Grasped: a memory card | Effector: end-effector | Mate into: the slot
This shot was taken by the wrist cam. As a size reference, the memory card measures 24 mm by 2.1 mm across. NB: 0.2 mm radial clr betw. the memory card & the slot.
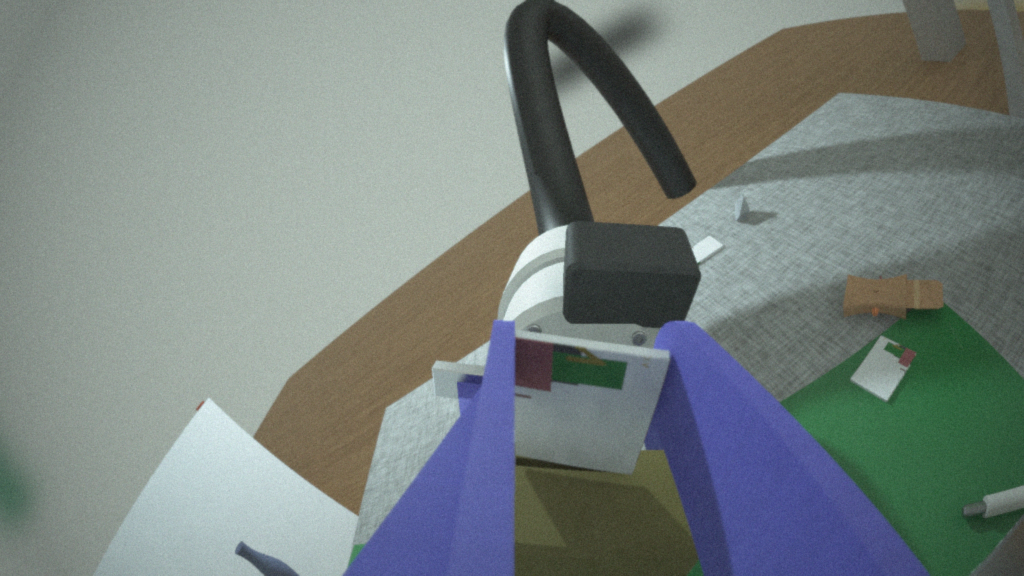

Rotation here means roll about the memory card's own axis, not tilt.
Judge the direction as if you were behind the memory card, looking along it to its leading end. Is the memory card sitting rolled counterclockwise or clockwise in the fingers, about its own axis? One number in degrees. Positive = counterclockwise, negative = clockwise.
-16
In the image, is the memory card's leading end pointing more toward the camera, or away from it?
away
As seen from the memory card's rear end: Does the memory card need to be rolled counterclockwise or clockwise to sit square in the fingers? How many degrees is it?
16 degrees counterclockwise
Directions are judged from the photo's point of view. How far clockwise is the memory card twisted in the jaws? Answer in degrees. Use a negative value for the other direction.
16
